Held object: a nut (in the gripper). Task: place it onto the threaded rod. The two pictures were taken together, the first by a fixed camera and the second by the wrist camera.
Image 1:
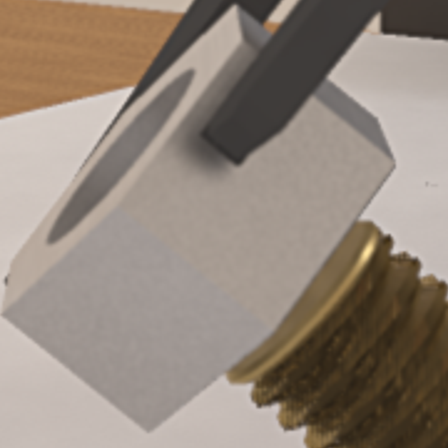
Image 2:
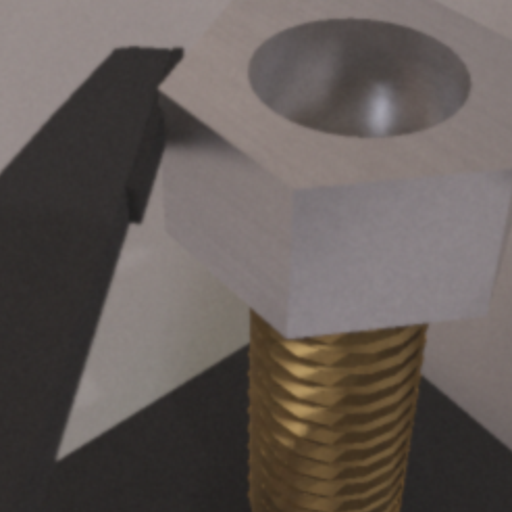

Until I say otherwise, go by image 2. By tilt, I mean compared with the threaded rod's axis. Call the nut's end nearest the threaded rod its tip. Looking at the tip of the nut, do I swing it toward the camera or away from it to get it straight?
Away
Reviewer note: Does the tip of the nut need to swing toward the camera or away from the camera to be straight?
The tip needs to swing 2° away from the camera.
